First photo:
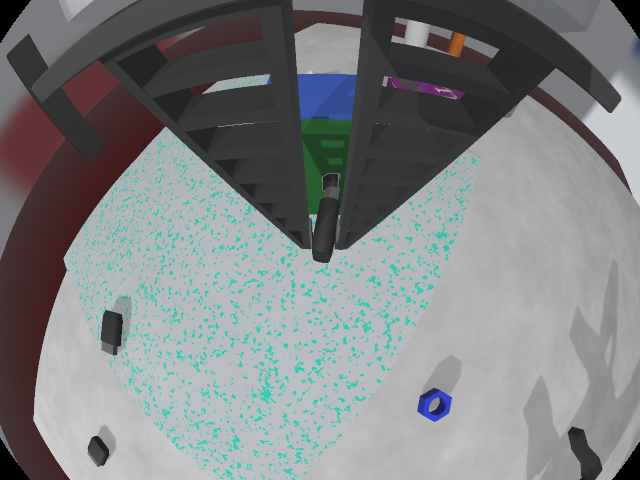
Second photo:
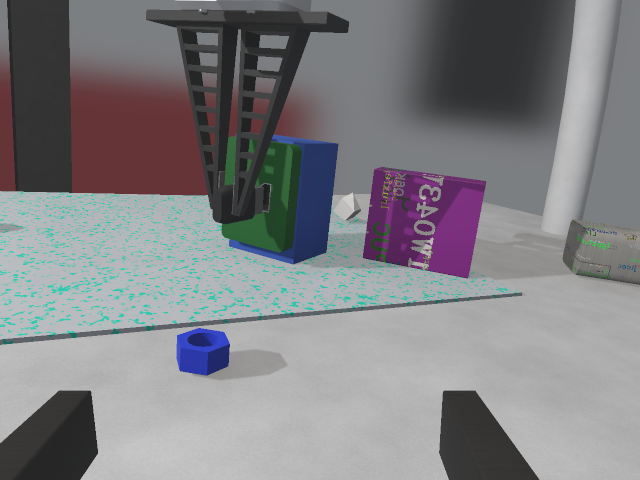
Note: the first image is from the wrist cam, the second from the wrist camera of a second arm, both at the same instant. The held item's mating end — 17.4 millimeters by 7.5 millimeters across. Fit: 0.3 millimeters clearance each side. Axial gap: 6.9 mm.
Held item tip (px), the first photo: (332, 194)
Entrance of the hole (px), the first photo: (330, 184)
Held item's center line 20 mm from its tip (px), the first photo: (326, 228)
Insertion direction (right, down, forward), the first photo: [0.02, -0.92, 0.39]
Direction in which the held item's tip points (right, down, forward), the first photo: [0.17, -0.93, 0.33]
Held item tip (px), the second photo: (259, 199)
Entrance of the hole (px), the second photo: (264, 197)
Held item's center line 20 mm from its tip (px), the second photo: (236, 203)
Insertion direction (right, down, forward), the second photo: [0.51, -0.16, 0.85]
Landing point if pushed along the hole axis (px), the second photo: (265, 198)
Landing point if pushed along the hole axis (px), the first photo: (332, 184)

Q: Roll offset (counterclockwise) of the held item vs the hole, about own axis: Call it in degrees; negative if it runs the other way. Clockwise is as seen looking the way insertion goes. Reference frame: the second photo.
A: -1

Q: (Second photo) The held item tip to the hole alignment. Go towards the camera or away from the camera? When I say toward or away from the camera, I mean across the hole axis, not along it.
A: Away

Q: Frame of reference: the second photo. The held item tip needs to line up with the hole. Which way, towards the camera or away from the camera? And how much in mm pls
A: 1 mm away

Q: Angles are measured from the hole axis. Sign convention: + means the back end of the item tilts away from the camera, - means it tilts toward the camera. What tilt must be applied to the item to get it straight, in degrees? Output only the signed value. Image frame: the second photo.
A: -9

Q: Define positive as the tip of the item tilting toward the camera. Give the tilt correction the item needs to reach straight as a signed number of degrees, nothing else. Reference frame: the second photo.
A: -9

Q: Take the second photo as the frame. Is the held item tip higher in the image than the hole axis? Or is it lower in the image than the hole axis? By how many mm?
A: 1 mm lower
